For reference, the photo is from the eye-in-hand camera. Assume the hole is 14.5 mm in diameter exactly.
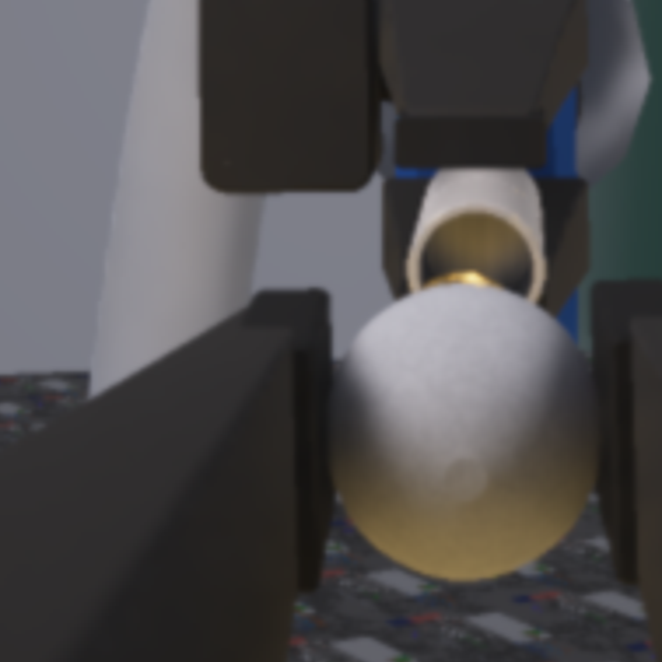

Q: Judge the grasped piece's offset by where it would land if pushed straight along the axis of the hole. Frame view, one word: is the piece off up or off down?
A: down

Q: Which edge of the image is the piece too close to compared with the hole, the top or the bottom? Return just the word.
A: bottom

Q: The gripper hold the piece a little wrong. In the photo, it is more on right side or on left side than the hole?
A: Left side

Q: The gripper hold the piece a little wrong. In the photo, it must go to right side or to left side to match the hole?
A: Right side

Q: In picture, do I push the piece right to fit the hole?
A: Yes

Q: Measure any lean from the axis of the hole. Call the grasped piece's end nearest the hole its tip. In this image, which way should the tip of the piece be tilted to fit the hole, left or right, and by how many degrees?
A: Right, 2.5 degrees

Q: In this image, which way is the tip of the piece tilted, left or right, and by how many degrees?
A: Left, 2.5 degrees
